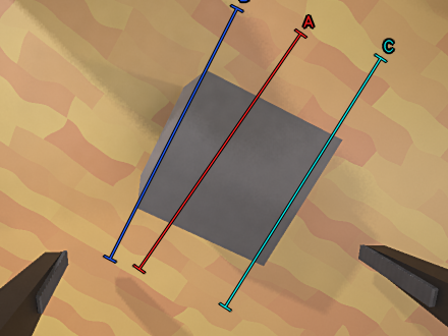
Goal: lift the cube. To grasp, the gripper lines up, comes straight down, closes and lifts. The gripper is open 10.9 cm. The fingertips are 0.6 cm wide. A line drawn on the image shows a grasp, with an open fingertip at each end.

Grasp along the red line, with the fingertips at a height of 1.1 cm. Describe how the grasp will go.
It's held firmly, and lifts cleanly.
